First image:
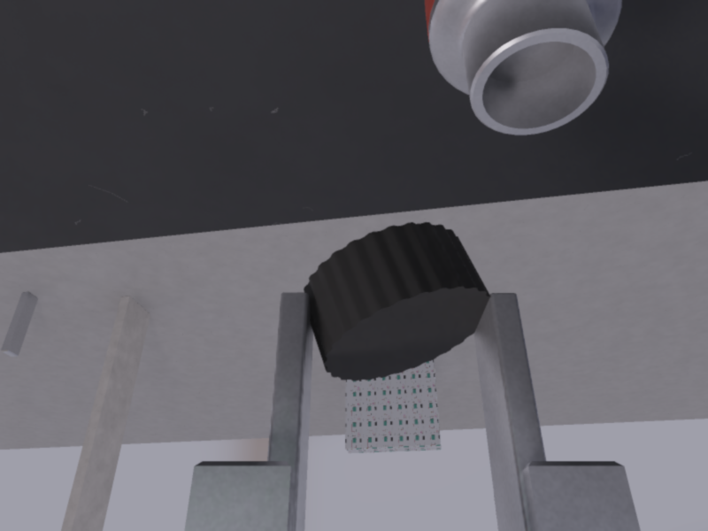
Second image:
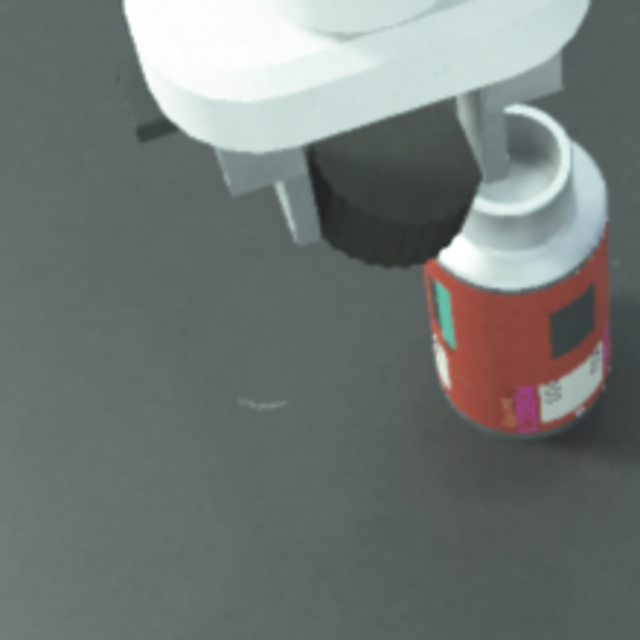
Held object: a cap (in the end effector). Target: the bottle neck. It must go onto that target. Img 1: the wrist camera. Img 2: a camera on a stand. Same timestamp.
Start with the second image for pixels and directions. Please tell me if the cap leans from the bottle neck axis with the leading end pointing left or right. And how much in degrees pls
Left, 17.9°
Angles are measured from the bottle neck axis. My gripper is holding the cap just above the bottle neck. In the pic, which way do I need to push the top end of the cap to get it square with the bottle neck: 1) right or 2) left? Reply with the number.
2
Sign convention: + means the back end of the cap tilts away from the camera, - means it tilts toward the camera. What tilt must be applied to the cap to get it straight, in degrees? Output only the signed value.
-6.2
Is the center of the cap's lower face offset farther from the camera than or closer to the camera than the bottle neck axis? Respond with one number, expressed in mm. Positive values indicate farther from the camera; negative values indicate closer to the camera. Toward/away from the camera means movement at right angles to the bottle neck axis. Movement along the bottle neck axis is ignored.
-28.3
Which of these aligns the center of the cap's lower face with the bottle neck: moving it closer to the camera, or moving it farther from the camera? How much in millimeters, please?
Farther, 28.3 mm
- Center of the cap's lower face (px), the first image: (383, 276)
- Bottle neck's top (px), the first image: (537, 88)
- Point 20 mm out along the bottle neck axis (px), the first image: (555, 155)
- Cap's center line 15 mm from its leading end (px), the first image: (408, 335)
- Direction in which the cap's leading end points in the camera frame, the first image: [-0.32, -0.79, 0.52]
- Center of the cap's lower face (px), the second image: (381, 198)
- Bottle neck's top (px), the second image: (508, 158)
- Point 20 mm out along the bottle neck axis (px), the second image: (505, 112)
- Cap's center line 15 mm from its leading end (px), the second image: (397, 155)
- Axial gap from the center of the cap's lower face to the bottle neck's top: 36.9 mm
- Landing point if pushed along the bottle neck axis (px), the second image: (394, 279)
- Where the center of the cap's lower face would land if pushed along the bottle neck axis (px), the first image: (379, 152)
